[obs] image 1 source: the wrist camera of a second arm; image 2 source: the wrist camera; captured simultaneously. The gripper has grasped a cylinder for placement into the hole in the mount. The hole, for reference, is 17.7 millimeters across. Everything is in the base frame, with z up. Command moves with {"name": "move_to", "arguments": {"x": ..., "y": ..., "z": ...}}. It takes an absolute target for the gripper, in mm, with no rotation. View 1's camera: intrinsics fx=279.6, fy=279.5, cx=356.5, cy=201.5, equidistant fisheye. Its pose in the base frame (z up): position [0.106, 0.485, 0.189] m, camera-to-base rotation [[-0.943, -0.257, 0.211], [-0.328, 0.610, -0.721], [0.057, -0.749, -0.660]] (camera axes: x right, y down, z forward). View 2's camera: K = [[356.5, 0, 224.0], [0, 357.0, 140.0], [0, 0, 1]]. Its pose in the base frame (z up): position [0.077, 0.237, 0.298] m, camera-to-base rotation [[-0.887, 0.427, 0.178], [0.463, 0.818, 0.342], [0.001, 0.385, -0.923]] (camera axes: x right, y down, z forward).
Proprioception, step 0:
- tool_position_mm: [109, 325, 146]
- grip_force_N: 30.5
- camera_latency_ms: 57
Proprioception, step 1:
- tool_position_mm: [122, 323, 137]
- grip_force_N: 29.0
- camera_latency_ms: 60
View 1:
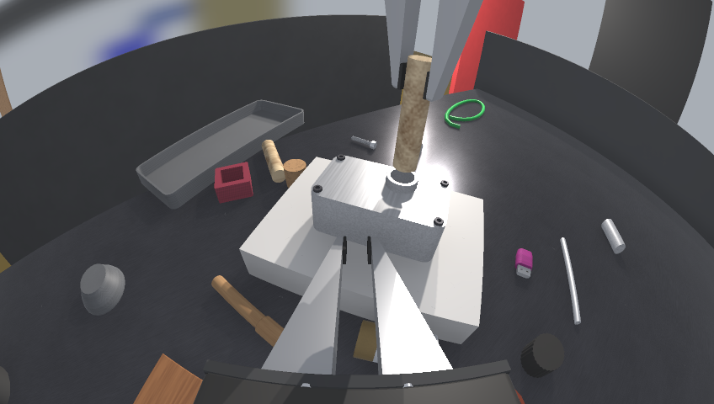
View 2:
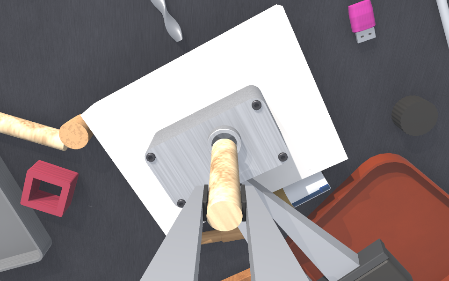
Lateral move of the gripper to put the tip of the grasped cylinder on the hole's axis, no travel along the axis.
{"name": "move_to", "arguments": {"x": 122, "y": 323, "z": 137}}
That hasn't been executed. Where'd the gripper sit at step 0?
[109, 325, 146]
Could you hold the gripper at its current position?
{"name": "move_to", "arguments": {"x": 122, "y": 323, "z": 137}}
